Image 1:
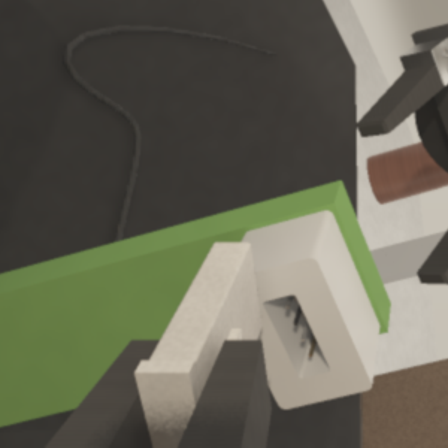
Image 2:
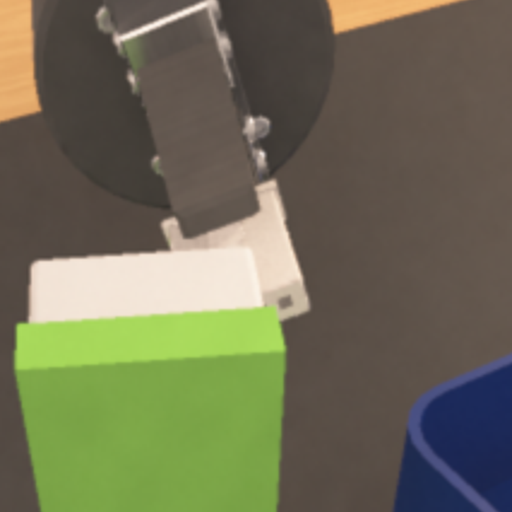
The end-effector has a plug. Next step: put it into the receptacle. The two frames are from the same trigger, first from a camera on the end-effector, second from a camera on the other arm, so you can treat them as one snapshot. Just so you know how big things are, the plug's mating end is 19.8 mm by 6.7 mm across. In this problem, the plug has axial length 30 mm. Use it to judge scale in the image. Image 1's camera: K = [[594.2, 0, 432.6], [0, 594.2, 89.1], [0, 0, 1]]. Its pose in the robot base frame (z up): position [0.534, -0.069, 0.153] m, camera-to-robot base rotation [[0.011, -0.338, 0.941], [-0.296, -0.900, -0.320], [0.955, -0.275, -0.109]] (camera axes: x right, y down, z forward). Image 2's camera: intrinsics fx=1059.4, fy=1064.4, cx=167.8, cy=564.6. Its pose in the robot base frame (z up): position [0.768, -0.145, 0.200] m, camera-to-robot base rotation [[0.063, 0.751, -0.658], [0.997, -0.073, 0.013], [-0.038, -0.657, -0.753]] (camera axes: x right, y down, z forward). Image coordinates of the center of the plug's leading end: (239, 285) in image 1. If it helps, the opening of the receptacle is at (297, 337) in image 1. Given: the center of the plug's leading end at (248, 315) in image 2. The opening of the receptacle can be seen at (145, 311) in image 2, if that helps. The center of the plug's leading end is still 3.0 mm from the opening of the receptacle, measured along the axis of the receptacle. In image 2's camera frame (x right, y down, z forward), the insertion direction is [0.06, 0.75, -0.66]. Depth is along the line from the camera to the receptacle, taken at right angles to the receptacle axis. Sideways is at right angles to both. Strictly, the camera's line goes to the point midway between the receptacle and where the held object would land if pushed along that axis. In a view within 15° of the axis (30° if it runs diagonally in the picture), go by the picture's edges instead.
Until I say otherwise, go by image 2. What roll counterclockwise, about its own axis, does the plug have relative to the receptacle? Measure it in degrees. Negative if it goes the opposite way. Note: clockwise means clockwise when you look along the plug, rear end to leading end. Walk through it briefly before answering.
Across its leading end, its midline runs from (190, 335) to (306, 294)
Matched to the receptacle, that would run from (187, 321) to (308, 309)
So it's rolled about 17° clockwise
Answer: -17
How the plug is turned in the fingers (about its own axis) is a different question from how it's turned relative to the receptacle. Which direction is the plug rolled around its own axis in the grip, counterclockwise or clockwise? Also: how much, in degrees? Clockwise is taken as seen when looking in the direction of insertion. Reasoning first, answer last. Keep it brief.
Across its leading end, its midline runs from (190, 335) to (306, 294)
Square in the fingers, that would run from (190, 335) to (306, 294)
So it's rolled about 0°
Answer: 0 deg
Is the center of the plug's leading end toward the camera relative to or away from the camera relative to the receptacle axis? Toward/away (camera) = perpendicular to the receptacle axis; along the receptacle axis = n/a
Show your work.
Image 2: leading end at (248, 315), receptacle at (145, 311)
Image 1: leading end at (239, 285), receptacle at (297, 337)
Let g be the gap along the axis, d the offset away from image 2's camera, and s the offset to the right in image 2
s ≈ 16.2 mm
In image 2 it looks -2.0 mm out along the axis: 0.58 g - 0.81 d + 0.07 s = -2.0
In image 1 it looks -6.0 mm out along the axis: 0.69 g + 0.36 d - 0.63 s = -6.0
Solving: g = 3.0 mm, d = 6.0 mm
Answer: away
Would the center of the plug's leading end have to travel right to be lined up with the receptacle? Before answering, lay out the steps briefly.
Leading end at (248, 315), receptacle at (145, 311)
Gap along the axis ≈ 3.0 mm
Pushed straight in, it lands at (250, 326)
Its miss has a component of 101.8 px right
Scale that way ≈ 6.28 px/mm
Offset = 101.8 / 6.28 = 16.2 mm
Answer: no
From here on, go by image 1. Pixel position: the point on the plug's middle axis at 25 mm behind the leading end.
(187, 401)
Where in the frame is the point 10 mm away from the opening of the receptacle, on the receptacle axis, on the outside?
(285, 377)
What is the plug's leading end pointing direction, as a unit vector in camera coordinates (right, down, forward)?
[0.00, -0.37, 0.93]
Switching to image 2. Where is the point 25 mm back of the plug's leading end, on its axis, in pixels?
(227, 232)
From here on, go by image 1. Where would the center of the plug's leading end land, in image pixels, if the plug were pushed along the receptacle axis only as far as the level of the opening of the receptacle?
(244, 275)
